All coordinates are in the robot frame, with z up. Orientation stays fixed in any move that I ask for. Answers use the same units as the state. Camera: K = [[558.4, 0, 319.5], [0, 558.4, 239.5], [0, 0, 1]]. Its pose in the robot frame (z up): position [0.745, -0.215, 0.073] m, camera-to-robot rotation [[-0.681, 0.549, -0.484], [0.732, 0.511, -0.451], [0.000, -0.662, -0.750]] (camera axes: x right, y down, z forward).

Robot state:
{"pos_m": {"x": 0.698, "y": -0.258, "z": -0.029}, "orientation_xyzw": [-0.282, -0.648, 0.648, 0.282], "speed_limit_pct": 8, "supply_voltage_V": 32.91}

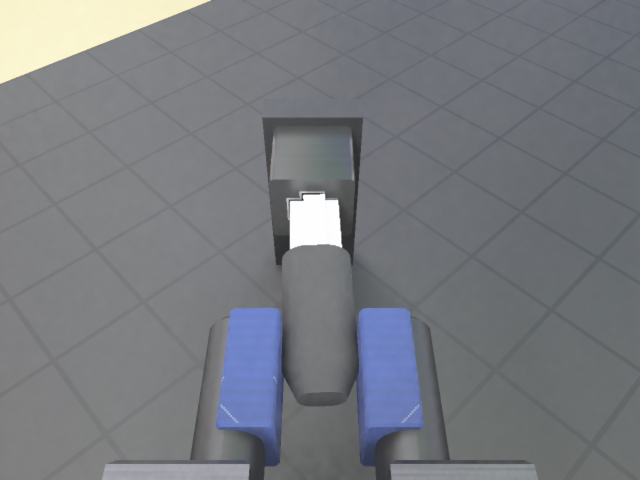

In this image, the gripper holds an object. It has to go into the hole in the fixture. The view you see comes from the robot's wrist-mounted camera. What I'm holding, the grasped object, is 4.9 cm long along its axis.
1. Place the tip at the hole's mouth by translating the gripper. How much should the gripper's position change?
{"x": -0.001, "y": -0.001, "z": -0.002}
